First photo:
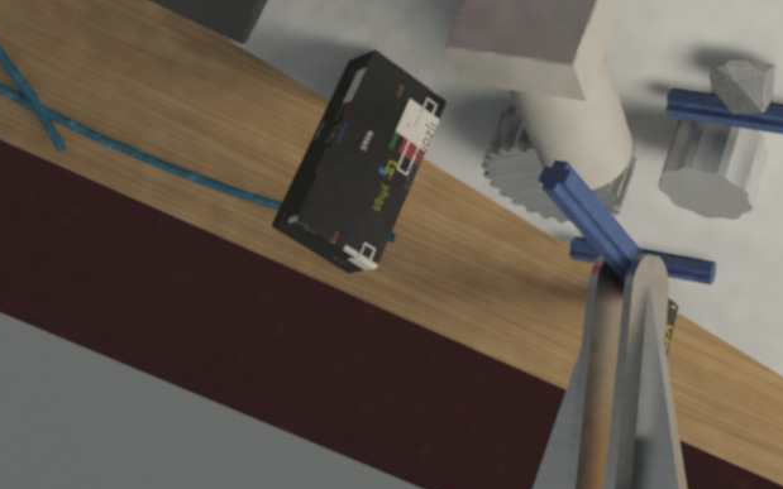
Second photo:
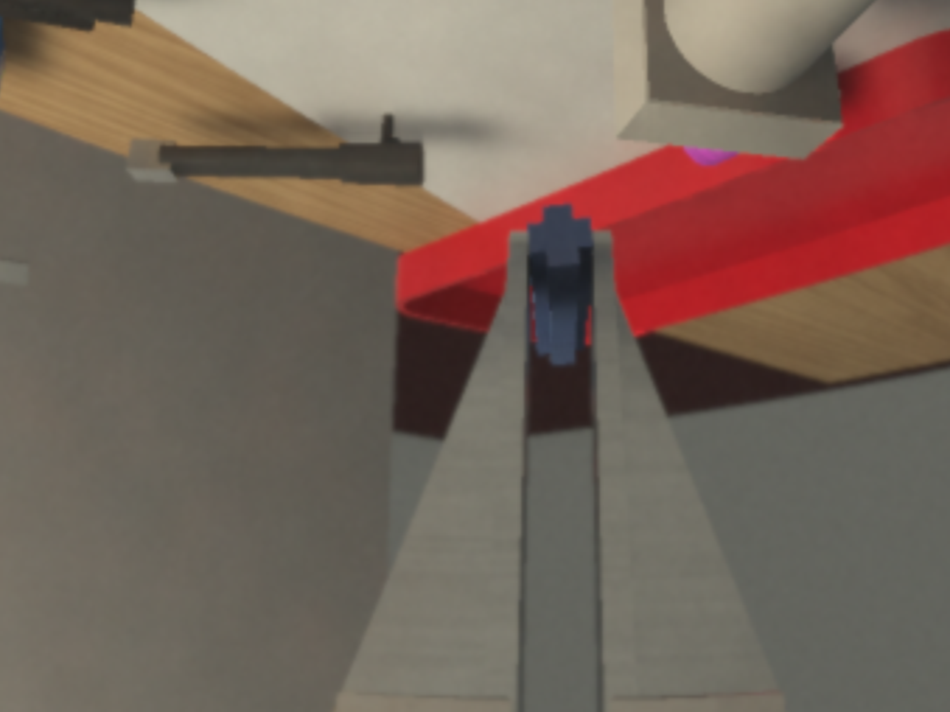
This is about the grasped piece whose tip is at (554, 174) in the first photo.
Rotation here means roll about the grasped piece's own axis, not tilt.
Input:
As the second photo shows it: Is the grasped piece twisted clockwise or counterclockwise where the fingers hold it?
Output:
counterclockwise

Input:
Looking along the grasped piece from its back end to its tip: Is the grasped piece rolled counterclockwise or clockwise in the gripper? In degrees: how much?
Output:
counterclockwise, 6°
